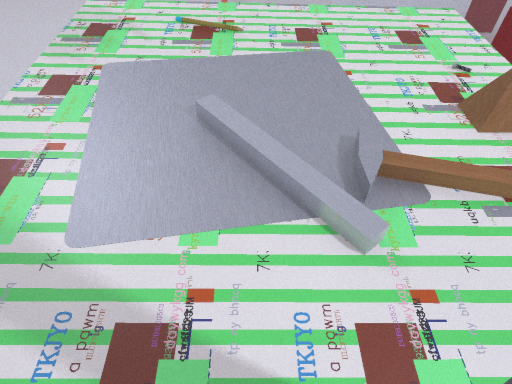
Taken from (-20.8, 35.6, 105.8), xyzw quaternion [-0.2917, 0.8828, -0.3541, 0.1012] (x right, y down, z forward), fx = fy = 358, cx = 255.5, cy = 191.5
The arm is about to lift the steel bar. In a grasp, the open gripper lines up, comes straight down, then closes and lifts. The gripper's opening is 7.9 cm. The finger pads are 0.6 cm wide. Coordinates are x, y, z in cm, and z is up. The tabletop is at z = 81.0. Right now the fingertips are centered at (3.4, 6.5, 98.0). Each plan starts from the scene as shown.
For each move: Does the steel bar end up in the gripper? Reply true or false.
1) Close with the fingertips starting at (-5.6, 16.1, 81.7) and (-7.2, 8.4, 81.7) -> true
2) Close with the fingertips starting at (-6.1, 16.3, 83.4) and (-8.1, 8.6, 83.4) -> false
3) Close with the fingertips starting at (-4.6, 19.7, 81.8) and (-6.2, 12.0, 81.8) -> false
